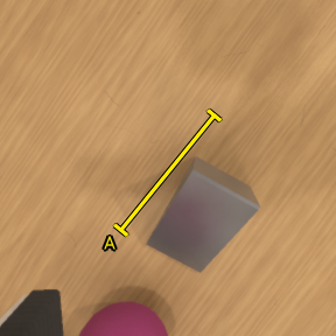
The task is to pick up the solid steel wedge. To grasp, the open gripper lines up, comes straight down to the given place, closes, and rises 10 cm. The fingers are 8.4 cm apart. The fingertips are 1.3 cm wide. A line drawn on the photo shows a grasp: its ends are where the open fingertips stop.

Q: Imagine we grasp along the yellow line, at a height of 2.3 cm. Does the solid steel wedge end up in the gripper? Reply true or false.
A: false
